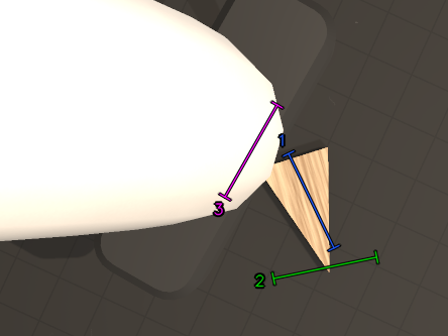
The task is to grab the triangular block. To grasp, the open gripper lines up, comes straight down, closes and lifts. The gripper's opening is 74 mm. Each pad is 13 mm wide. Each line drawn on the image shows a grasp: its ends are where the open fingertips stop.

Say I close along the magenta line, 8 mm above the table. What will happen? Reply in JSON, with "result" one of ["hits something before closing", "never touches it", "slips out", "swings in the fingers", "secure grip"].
{"result": "never touches it"}
